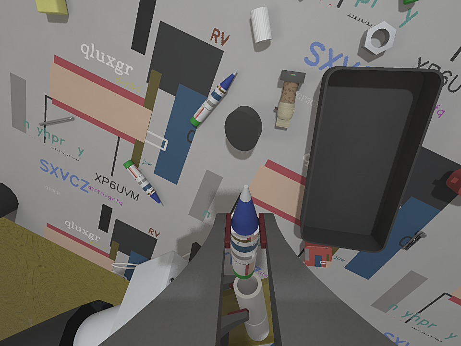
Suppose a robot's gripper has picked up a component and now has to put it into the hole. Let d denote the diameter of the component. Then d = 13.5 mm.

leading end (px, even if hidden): [243, 268]
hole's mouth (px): [247, 284]
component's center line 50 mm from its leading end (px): [244, 235]
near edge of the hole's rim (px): [249, 294]
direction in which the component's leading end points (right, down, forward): [0.02, 0.62, 0.79]
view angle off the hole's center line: 30°
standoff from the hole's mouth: 18.8 mm
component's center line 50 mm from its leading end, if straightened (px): [230, 211]
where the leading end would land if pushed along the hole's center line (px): [247, 284]

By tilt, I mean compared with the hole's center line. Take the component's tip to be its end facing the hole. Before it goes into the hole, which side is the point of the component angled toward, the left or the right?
It's angled toward the left.

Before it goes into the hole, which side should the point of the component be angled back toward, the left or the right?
It should be angled back toward the right.

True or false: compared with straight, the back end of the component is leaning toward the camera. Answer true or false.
true

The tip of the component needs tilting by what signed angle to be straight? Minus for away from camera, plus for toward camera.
+18°
